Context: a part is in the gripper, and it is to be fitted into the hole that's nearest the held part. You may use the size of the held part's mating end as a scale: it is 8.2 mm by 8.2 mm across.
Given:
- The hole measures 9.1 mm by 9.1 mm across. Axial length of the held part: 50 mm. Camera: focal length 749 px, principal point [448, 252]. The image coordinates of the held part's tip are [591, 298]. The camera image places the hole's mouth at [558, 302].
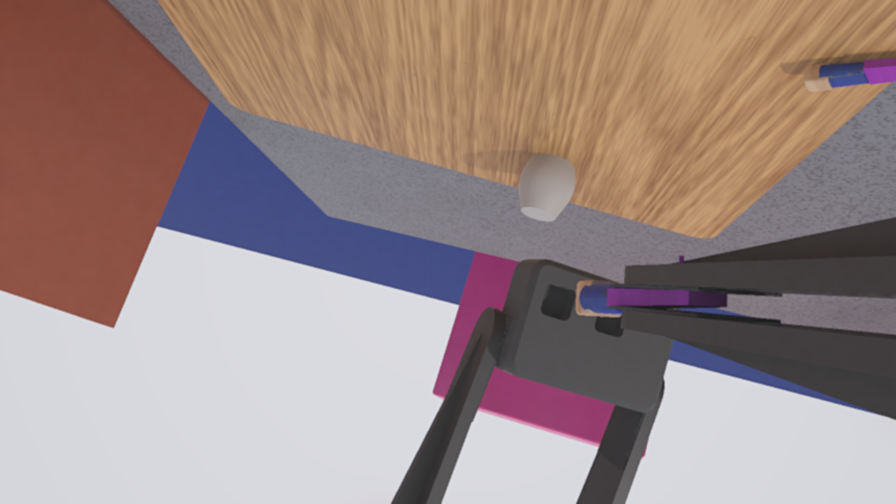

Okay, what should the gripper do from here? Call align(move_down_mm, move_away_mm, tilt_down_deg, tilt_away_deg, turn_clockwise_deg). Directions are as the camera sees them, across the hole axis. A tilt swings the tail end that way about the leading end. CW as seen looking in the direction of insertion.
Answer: align(1.9, 2.7, 2, 2, 13)
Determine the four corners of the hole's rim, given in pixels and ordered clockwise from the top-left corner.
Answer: [548, 281], [577, 291], [568, 322], [539, 313]
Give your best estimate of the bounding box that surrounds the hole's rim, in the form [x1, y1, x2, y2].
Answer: [539, 281, 577, 322]
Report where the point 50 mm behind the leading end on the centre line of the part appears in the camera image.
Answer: [707, 299]
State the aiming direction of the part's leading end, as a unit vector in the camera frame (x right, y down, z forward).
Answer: [-0.22, 0.06, 0.97]
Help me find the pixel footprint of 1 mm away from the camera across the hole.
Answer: 3.4
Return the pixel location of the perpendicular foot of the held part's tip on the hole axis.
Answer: [600, 307]
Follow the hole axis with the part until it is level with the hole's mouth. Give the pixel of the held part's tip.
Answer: [550, 294]
